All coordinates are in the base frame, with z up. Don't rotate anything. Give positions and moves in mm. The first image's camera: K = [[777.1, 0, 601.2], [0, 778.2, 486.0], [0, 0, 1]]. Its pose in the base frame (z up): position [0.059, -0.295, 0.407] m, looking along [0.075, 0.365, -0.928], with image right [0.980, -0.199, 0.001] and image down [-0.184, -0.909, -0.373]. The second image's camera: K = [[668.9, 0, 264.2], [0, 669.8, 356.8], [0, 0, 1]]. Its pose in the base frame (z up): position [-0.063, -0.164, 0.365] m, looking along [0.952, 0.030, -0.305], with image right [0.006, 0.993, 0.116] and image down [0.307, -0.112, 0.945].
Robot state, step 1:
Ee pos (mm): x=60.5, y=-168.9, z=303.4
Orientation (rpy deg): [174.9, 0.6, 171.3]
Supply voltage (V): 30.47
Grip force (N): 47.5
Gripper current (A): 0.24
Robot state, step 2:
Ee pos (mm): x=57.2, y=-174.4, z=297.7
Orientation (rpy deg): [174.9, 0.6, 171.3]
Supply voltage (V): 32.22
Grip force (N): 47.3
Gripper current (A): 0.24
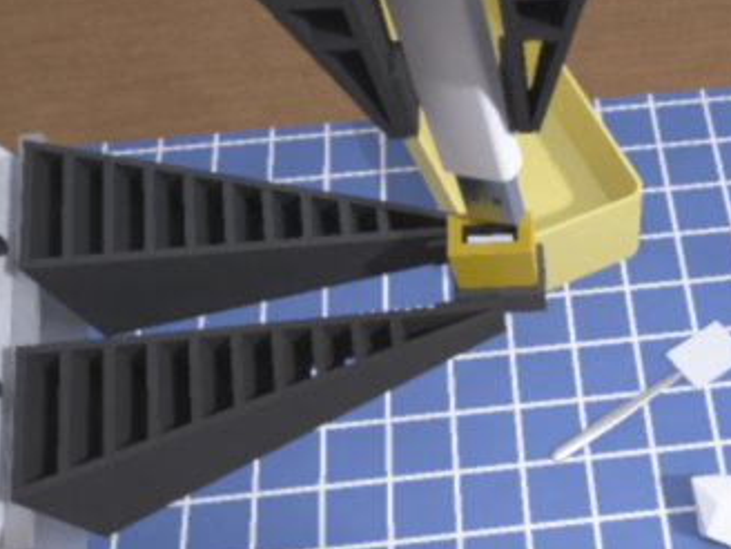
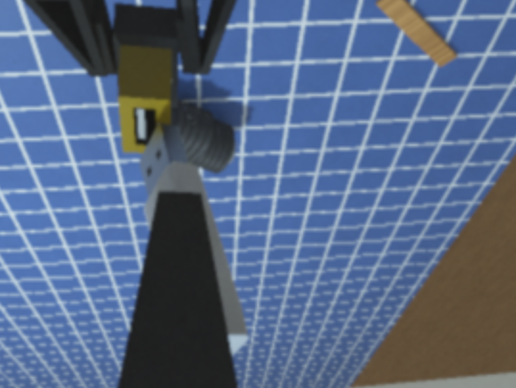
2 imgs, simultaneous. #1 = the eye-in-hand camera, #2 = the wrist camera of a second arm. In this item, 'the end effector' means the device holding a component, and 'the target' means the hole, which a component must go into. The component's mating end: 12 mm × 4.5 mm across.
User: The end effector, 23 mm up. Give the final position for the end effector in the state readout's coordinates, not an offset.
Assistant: x=57.2, y=-174.4, z=320.7

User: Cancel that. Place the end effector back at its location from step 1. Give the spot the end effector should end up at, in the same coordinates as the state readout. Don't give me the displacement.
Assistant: x=60.5, y=-168.9, z=303.4

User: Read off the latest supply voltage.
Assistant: 32.22 V

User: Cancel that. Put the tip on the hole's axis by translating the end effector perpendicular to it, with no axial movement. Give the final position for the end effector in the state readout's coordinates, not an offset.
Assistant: x=55.0, y=-176.7, z=297.4
